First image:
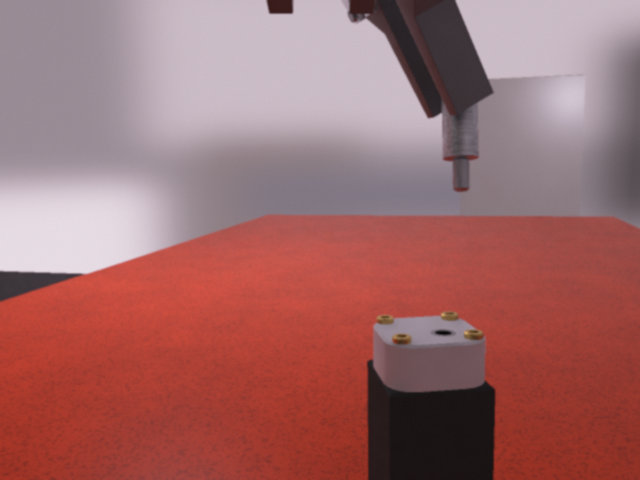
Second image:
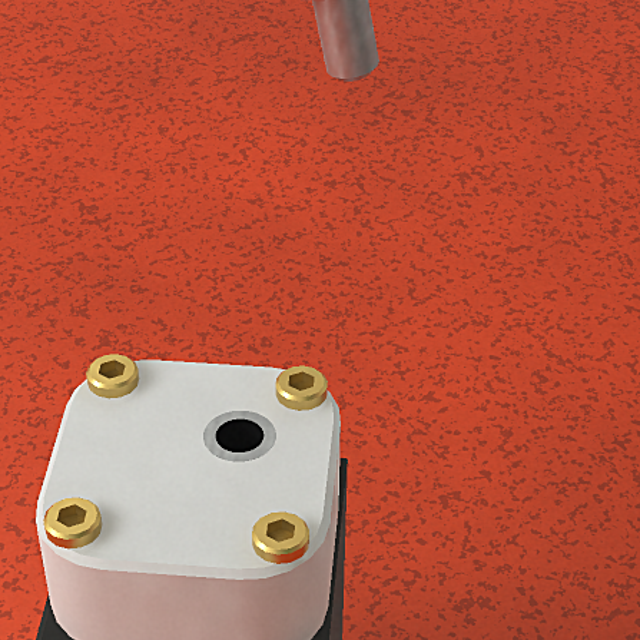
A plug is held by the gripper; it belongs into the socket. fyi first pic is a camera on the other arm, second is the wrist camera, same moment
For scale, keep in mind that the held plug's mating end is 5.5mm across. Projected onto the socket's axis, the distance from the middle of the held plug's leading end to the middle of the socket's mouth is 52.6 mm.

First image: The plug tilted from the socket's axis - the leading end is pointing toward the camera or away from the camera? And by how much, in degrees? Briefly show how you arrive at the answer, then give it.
If it were straight, the plug would be seen about 86° from end-on
It's seen about 98° from end-on
Its top leans 98 - 86 = 12° away from the camera, so its leading end points toward the camera
=> Toward, 12°

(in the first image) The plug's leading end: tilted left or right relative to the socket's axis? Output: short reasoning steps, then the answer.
Leading end at (461, 191)
20 mm back along its center line: (460, 131)
If it were straight, that would be at (462, 129)
The difference has a component of 2.0 px left
At about 3.11 px/mm, that's 2.0 / 3.11 = 0.6 mm
Its top leans asin(0.6 / 20) = 2° that way, so its leading end points right
=> Right

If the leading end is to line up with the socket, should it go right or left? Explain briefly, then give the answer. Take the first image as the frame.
Leading end at (461, 191), socket at (443, 332)
Gap along the axis ≈ 52.6 mm
Pushed straight in, it lands at (459, 343)
Its miss has a component of 16.0 px right
Scale that way ≈ 2.88 px/mm
Offset = 16.0 / 2.88 = 5.6 mm
=> Left

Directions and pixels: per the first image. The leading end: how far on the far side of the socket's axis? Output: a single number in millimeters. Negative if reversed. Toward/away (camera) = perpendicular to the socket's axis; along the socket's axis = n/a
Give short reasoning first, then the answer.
The first image: leading end at (461, 191), socket at (443, 332)
The second image: leading end at (354, 72), socket at (239, 435)
Let g be the gap along the axis, d the offset away from the first image's camera, and s the offset to the right in the first image
s ≈ 5.5 mm
In the first image it looks 46.8 mm out along the axis: 0.96 g + 0.29 d = 46.8
In the second image it looks 13.3 mm across the axis (right is positive): -0.88 d + 0.48 s = 13.3
Solving: g = 52.4 mm, d = -12.1 mm
=> -12.1
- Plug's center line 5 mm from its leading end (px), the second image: (345, 27)
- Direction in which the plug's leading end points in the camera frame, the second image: [0.20, 0.74, 0.64]
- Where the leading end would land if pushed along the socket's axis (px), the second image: (344, 436)
